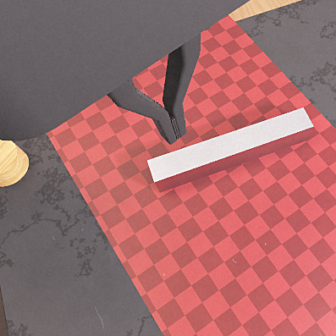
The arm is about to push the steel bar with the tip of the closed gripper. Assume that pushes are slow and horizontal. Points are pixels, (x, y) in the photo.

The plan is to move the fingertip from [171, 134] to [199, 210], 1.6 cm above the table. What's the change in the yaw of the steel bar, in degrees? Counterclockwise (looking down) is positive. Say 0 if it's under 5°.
37

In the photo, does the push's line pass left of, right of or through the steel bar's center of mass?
Left of it

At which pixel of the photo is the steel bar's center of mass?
[232, 149]

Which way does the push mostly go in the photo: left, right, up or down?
down
